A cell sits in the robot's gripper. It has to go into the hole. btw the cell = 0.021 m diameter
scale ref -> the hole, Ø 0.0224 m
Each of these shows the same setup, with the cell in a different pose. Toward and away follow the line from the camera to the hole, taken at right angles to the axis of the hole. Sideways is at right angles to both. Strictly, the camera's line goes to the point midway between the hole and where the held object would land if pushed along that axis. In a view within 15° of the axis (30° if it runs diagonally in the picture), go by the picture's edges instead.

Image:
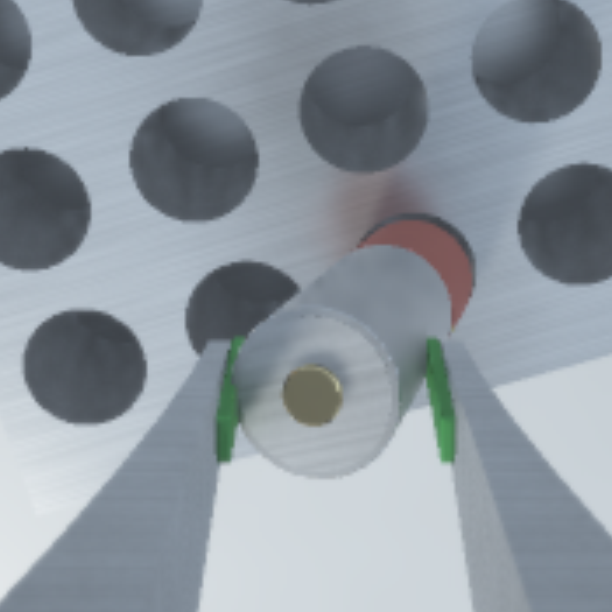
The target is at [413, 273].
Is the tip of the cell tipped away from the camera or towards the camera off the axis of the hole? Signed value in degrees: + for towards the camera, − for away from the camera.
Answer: -10
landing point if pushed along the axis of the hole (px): [411, 274]
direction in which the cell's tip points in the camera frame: [0.23, -0.06, 0.97]
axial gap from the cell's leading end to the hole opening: 2.7 mm

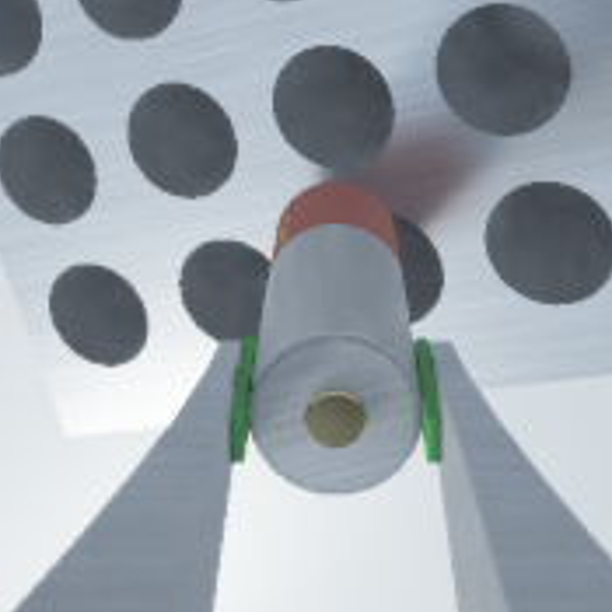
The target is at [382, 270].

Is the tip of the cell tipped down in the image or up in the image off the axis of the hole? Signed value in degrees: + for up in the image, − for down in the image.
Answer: -6
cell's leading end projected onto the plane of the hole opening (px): [342, 230]
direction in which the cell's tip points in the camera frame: [0.00, -0.20, 0.98]
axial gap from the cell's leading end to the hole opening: 3.5 mm

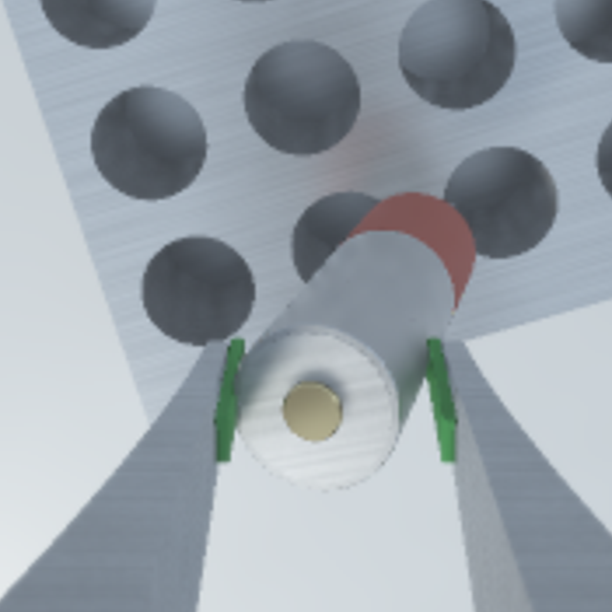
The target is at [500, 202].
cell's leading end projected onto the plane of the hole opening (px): [407, 216]
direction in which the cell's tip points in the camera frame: [0.24, -0.16, 0.96]
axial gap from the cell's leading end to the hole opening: 24.4 mm

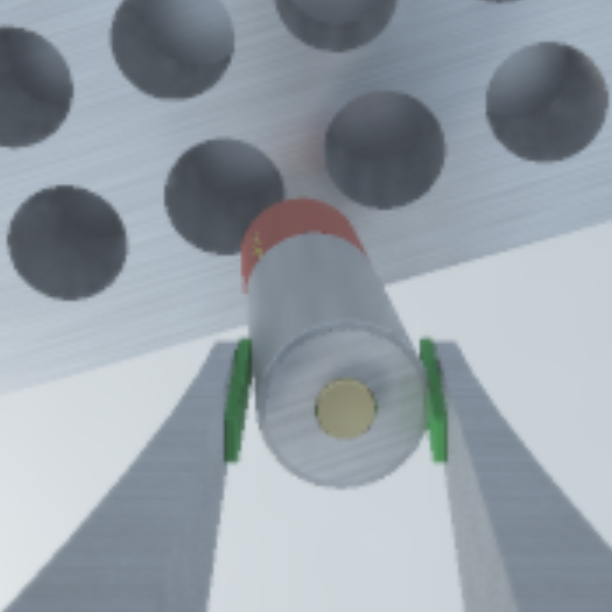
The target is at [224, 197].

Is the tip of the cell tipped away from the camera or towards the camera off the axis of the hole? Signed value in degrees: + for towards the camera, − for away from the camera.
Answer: -5
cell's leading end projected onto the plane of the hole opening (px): [302, 234]
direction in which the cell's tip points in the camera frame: [-0.10, -0.14, 0.99]
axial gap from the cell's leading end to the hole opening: 13.1 mm

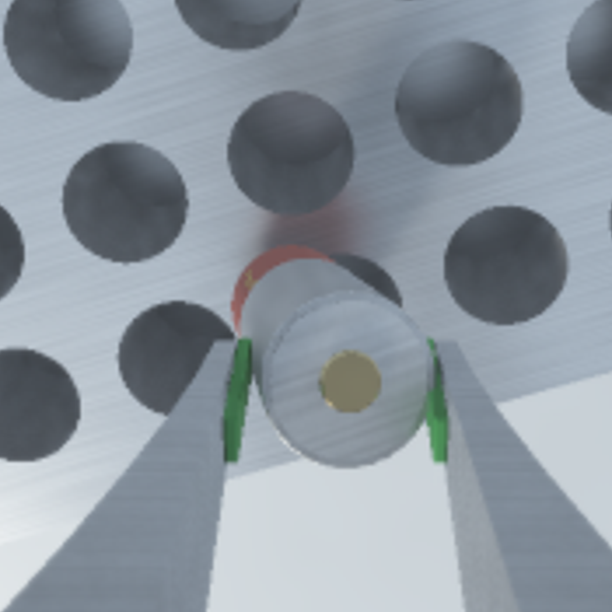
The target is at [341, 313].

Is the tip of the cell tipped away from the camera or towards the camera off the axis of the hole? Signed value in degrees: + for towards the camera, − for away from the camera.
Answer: -13
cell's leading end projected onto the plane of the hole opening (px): [292, 295]
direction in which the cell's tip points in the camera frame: [-0.13, 0.03, 0.99]
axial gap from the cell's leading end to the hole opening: 5.1 mm

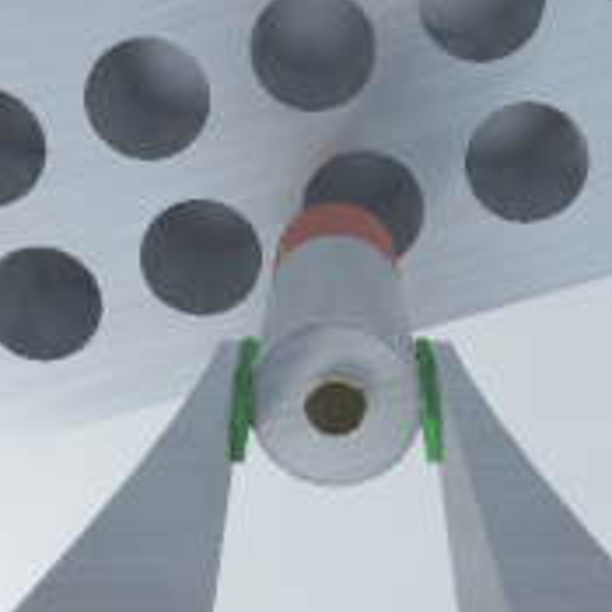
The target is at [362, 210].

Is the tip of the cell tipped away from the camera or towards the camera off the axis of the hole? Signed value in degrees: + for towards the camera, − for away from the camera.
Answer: -4
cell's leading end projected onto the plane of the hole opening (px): [335, 247]
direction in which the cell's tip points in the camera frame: [0.00, -0.12, 0.99]
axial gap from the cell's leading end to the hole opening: 7.7 mm

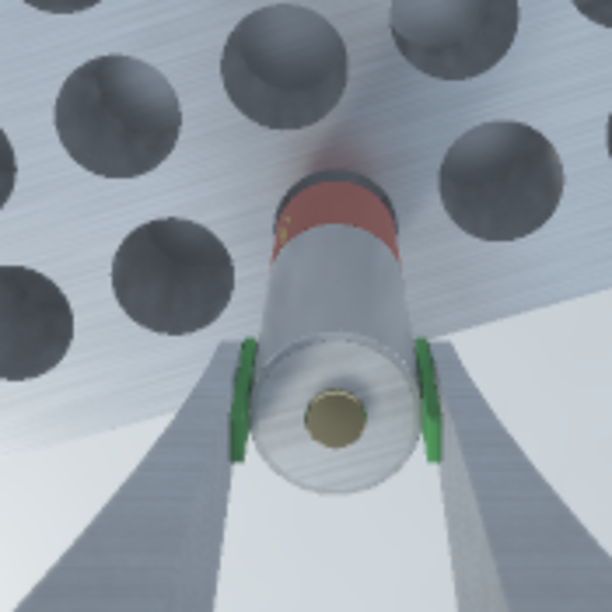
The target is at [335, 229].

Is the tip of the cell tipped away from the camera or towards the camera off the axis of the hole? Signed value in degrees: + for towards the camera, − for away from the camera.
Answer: 0
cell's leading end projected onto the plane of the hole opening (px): [335, 229]
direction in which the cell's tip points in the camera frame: [0.00, -0.20, 0.98]
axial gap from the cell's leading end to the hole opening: 5.2 mm

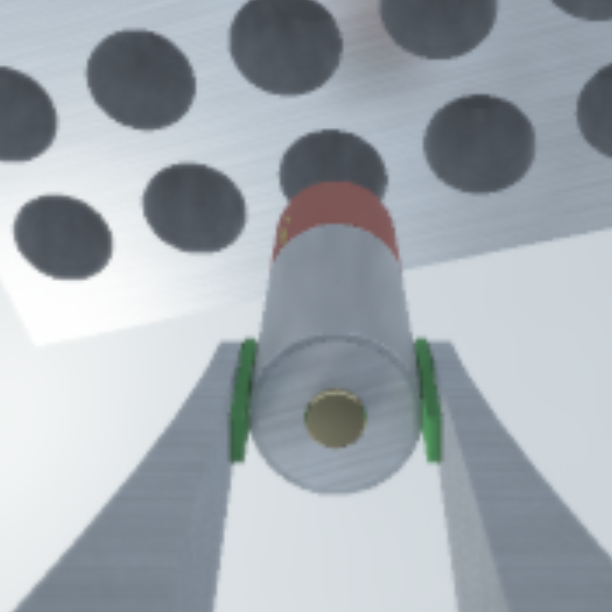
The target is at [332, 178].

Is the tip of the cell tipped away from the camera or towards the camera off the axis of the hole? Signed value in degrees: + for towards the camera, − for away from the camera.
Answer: -16
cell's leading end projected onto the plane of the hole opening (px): [354, 144]
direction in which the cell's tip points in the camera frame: [0.00, -0.20, 0.98]
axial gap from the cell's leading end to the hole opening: 35.3 mm
